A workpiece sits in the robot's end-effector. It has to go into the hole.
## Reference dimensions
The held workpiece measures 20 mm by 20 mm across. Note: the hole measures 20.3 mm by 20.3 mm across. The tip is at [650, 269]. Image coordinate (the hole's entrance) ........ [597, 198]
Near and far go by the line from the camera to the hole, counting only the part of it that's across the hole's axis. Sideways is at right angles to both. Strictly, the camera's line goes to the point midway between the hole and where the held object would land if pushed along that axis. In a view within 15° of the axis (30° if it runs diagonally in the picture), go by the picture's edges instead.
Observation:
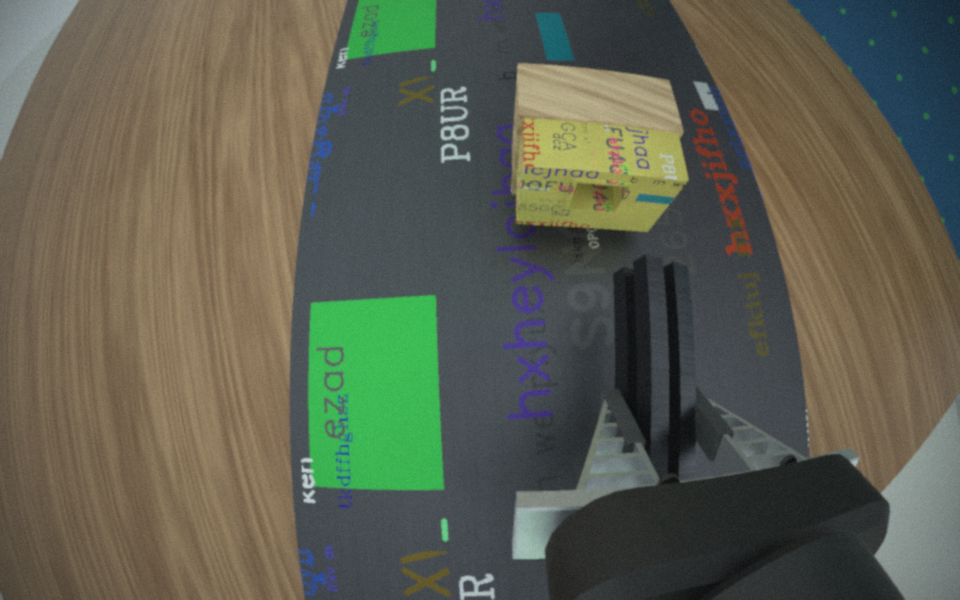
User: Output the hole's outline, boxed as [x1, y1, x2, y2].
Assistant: [567, 182, 629, 211]

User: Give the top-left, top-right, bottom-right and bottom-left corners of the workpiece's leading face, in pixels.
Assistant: [612, 273], [645, 253], [687, 265], [653, 282]

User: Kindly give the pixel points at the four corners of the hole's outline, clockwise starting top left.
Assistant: [577, 182], [629, 187], [615, 211], [567, 208]

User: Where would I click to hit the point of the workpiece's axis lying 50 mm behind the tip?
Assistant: [654, 409]

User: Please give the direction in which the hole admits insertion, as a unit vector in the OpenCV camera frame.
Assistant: [0.04, -0.96, 0.27]

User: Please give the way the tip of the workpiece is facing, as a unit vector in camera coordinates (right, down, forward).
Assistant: [0.07, -0.95, 0.30]

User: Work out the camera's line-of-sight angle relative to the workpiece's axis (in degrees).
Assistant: 68°

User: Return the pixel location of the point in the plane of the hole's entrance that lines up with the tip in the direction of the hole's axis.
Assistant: [641, 196]

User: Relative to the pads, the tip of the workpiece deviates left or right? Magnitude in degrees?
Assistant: Right, 3°

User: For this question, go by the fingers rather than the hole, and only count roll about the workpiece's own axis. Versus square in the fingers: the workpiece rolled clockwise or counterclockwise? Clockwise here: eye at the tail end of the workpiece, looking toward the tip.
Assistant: Clockwise

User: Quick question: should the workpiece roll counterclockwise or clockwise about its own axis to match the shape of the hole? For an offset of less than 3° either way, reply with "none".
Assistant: Counterclockwise

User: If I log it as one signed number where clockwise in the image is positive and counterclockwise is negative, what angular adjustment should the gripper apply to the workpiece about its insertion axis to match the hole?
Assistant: -18°

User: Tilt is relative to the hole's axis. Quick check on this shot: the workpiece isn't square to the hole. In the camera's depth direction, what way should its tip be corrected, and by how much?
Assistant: Toward the camera, 3°

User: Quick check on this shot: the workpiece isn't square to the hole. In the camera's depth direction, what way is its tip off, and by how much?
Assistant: Away from the camera, 3°

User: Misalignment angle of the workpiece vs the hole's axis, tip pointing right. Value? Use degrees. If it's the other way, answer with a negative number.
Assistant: 1
